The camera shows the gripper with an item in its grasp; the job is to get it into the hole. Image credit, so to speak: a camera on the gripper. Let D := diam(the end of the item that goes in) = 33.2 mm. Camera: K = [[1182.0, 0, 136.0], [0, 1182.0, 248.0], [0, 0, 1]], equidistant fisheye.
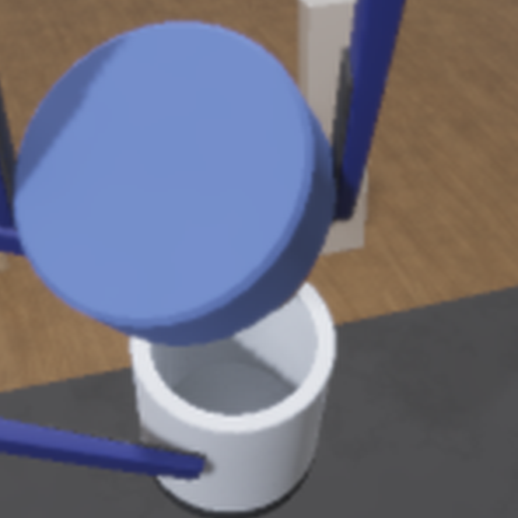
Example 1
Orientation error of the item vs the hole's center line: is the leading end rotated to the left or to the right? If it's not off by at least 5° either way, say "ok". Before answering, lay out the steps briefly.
Leading end at (244, 248)
30 mm back along its center line: (186, 195)
If it were straight, that would be at (248, 142)
The difference has a component of 60.1 px to the left
At about 6.49 px/mm, that's 60.1 / 6.49 = 9.3 mm
Its back end leans asin(9.3 / 30) = 18° that way, so its leading end points to the right
Answer: right
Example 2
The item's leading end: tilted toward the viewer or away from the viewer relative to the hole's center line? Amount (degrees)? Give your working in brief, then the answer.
Leading end at (244, 248)
30 mm back along its center line: (186, 195)
If it were straight, that would be at (248, 142)
The difference has a component of 44.5 px toward the viewer
At about 5.19 px/mm, that's 44.5 / 5.19 = 8.6 mm
Its back end leans asin(8.6 / 30) = 17° that way, so its leading end points away from the viewer
Answer: away, 17°
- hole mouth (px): (233, 339)
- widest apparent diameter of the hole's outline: 170 px
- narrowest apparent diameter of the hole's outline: 148 px
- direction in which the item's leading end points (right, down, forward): [0.38, 0.27, 0.89]
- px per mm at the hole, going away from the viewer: 4.4
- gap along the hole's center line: 33.3 mm
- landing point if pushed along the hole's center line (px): (240, 339)
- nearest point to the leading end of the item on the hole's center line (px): (236, 247)
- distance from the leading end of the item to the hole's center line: 1.4 mm
